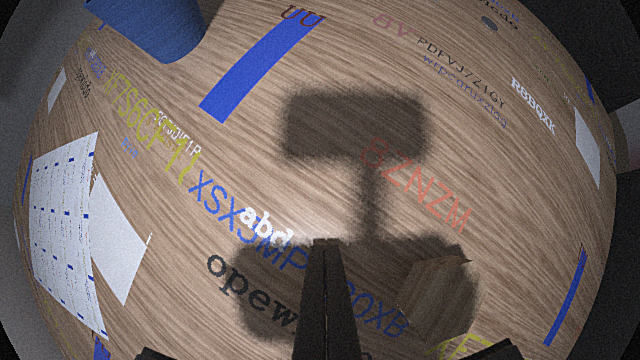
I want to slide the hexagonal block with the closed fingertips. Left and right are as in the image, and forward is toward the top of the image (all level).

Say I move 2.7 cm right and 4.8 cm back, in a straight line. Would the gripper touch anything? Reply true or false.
false
